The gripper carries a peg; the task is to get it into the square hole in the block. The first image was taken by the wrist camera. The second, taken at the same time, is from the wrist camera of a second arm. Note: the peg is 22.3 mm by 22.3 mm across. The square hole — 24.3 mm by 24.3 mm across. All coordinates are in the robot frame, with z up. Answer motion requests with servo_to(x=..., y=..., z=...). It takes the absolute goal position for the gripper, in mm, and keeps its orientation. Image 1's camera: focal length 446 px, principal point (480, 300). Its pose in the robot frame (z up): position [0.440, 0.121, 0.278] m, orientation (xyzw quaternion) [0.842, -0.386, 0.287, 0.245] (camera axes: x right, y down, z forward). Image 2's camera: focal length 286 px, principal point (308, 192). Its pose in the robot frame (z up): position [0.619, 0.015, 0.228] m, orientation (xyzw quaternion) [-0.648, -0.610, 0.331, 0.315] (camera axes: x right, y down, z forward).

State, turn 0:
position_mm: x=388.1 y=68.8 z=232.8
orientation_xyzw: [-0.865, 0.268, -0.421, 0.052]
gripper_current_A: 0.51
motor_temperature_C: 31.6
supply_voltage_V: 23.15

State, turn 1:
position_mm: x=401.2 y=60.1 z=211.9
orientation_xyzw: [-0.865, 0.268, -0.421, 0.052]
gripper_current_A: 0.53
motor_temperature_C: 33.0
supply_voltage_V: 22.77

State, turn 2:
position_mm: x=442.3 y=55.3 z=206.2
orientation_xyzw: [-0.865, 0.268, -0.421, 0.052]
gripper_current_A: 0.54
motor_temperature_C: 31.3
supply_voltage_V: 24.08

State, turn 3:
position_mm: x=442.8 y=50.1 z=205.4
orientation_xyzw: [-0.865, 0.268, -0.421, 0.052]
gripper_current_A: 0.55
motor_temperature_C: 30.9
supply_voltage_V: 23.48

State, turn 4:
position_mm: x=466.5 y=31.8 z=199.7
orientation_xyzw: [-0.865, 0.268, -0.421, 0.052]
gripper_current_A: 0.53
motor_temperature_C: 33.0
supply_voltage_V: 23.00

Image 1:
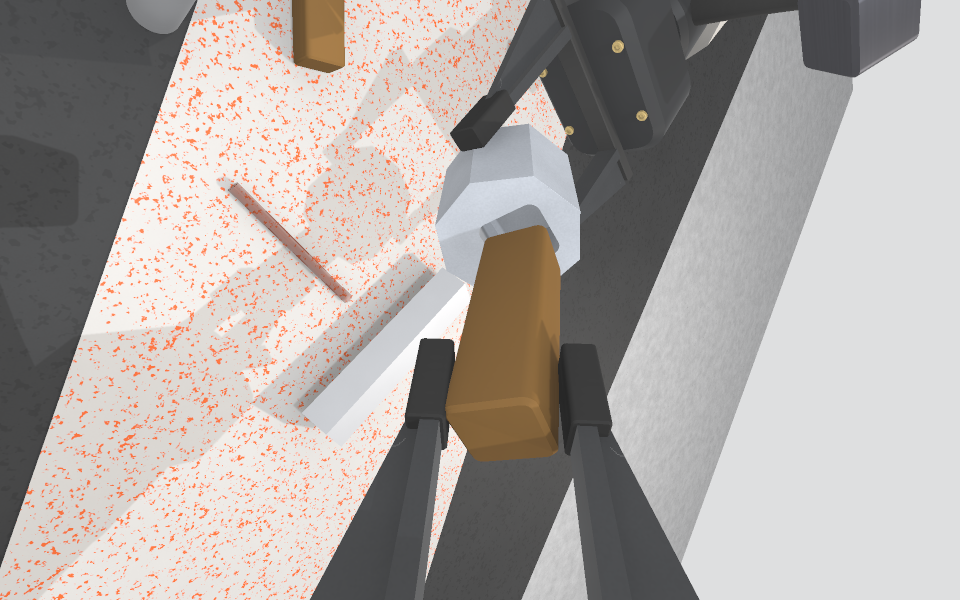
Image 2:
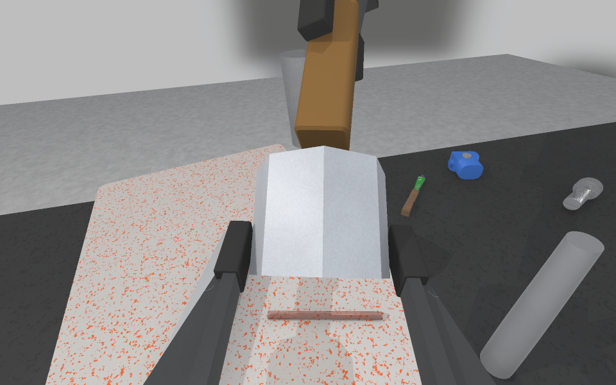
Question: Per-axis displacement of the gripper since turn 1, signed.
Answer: x=65.3 y=-28.3 z=-12.2

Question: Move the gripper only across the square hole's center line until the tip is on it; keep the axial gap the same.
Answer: servo_to(x=465.4, y=30.8, z=198.5)

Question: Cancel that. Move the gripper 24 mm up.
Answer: servo_to(x=466.5, y=31.8, z=223.7)
